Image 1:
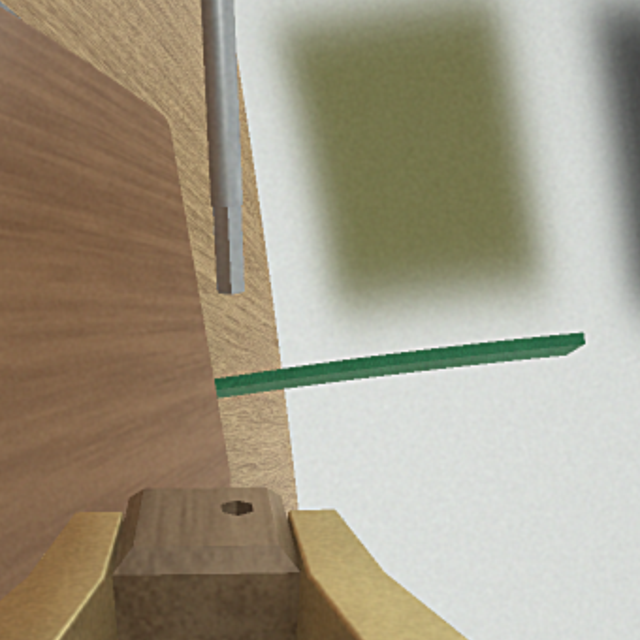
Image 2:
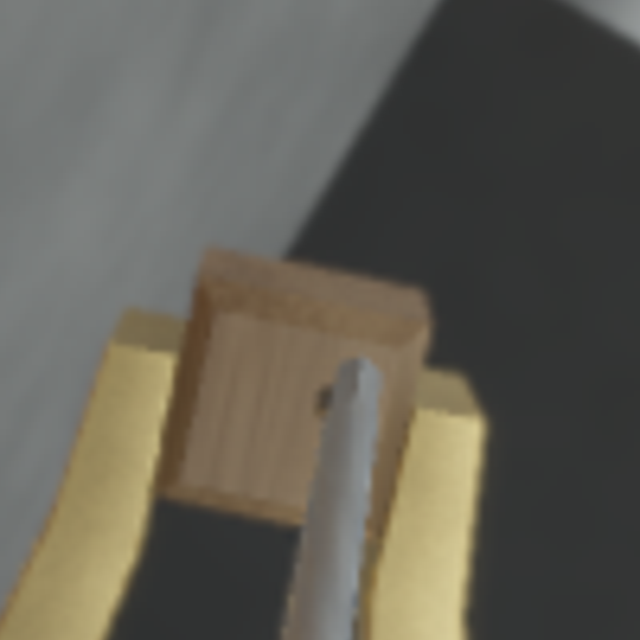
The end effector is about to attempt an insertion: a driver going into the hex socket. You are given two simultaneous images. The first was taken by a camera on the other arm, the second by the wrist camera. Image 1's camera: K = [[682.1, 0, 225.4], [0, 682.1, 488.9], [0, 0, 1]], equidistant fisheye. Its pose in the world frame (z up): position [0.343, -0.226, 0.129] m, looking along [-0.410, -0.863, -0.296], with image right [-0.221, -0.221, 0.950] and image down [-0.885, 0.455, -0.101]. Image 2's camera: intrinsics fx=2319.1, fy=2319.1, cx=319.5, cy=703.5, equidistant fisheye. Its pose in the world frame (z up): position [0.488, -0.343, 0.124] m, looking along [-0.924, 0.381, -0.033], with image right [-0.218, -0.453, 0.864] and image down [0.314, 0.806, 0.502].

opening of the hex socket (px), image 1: [237, 507]
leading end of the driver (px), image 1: [230, 291]
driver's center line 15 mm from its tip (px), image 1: [224, 161]
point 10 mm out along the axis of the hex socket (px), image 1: [237, 424]
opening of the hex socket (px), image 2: [337, 406]
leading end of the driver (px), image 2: [357, 379]
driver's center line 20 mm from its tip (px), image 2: [342, 475]
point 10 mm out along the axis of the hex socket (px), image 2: [338, 437]
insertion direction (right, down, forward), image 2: [0.00, -0.36, 0.93]
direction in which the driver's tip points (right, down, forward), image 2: [0.06, -0.43, 0.90]
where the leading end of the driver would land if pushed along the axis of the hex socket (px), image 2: [352, 311]
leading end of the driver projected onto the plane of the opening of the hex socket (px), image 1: [229, 480]

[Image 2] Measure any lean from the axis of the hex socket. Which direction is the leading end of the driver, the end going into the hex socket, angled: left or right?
right

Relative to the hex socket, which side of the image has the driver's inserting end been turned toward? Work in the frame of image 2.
Right

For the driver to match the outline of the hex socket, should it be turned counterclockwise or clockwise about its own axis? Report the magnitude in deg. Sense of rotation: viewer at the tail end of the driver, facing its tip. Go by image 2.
Can't tell exactly from this view: somewhere between 18° clockwise and 11° counterclockwise. A closer look or another angle would help.

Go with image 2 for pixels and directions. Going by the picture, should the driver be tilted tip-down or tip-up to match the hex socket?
tip-down

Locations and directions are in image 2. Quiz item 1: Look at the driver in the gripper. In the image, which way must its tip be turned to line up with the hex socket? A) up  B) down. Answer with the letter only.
B

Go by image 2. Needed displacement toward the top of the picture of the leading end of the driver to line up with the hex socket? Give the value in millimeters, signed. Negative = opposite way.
-7.7

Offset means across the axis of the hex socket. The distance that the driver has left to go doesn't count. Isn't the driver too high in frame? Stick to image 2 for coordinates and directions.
Yes

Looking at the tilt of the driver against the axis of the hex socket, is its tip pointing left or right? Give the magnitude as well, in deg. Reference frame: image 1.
3° right

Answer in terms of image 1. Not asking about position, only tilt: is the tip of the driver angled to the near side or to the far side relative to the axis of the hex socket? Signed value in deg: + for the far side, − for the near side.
5

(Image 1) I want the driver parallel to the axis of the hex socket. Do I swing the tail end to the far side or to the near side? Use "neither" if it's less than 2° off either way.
far side
